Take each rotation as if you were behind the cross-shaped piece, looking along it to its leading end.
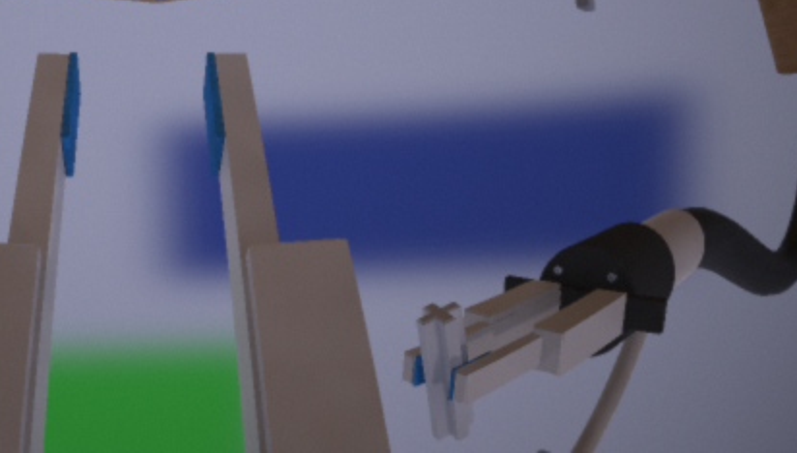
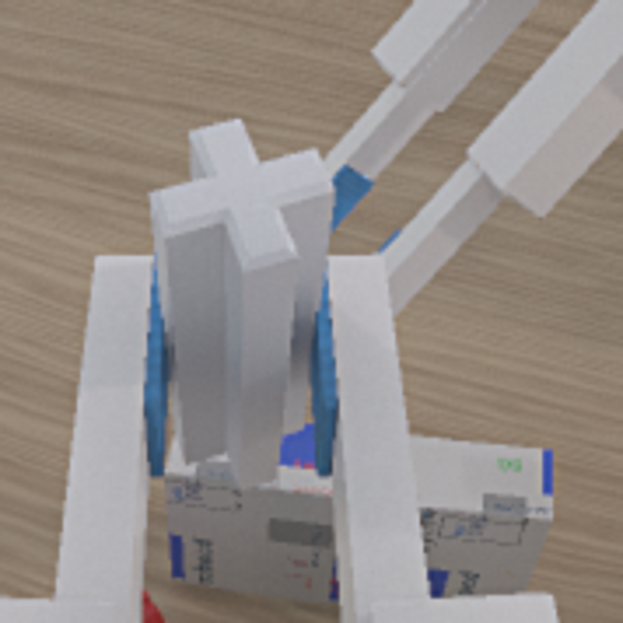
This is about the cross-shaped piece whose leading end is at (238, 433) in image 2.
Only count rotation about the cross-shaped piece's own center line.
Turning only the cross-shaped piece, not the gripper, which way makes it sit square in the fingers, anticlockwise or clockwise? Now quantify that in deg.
clockwise, 18°

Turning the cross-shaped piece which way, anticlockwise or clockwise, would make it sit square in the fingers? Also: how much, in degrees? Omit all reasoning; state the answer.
clockwise, 18°
